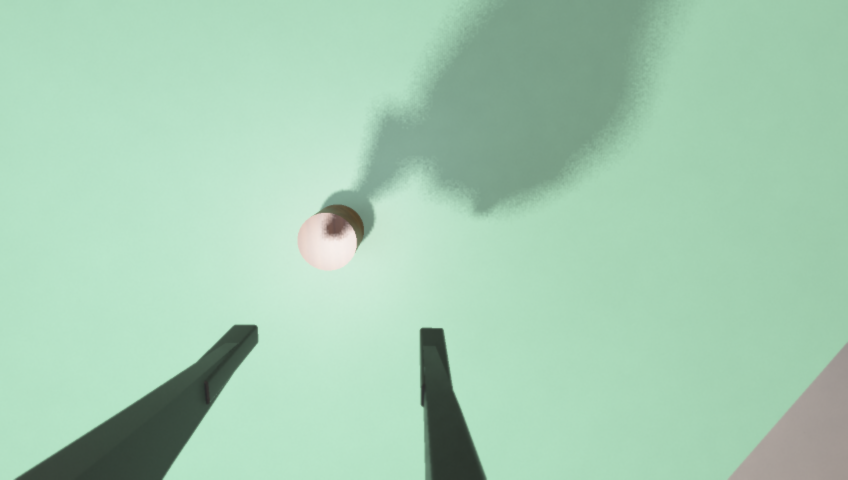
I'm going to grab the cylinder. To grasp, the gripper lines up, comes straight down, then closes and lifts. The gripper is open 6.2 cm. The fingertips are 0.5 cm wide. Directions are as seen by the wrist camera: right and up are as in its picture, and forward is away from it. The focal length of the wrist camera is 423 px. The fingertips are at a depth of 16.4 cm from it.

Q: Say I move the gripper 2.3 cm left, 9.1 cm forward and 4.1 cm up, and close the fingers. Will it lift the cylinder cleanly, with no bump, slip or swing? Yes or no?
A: Yes
